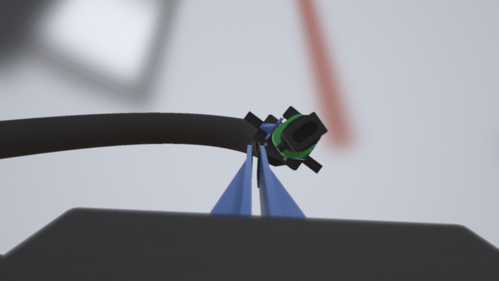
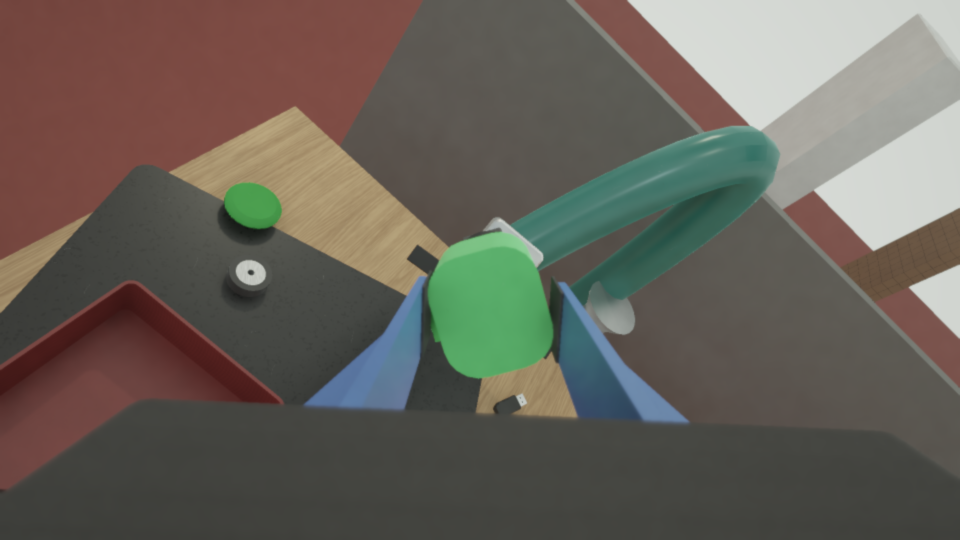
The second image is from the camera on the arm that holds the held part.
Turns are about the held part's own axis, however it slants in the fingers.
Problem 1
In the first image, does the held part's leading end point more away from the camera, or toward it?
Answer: toward
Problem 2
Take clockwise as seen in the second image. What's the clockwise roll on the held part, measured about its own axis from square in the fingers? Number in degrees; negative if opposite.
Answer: -18
